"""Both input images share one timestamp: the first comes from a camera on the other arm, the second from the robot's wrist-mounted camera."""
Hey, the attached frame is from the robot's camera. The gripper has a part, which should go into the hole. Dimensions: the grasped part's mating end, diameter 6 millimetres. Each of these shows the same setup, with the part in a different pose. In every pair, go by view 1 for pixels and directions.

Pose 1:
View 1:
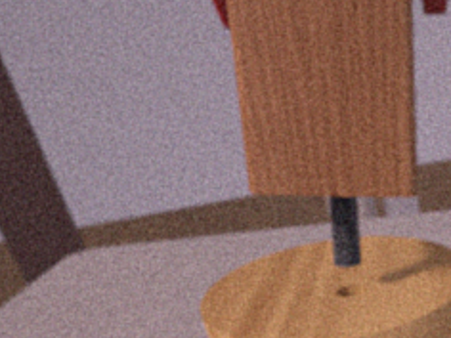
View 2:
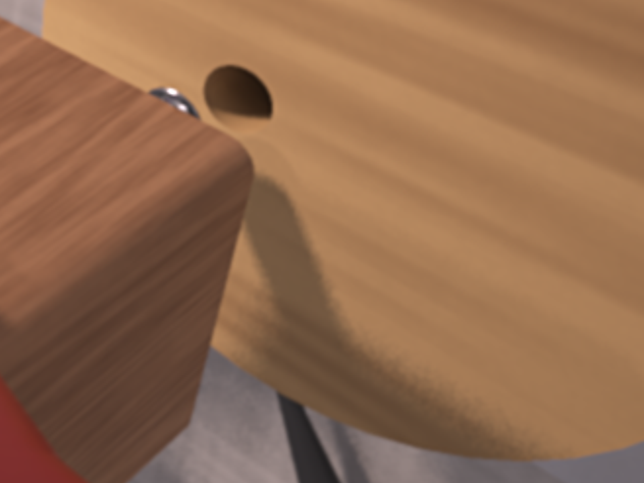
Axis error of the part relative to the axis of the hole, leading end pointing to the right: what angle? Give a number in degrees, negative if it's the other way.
-6
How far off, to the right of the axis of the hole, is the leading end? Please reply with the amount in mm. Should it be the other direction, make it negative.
0.3
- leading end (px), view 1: [347, 263]
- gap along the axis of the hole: 7.3 mm

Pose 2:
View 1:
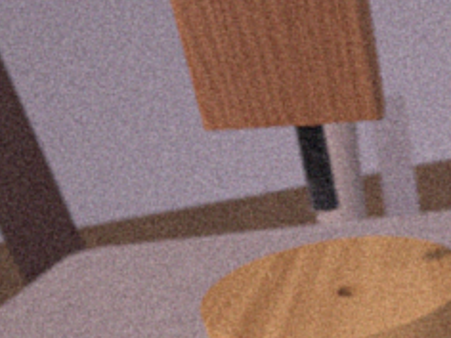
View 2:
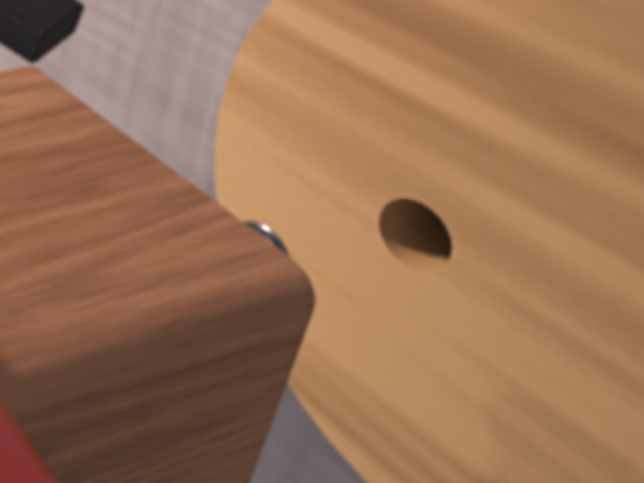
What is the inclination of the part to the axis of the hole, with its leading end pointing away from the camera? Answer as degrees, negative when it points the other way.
0
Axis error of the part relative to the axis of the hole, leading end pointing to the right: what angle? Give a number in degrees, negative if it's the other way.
0
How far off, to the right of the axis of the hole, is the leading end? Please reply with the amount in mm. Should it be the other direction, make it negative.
-1.8
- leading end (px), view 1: [325, 208]
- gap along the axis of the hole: 19.2 mm
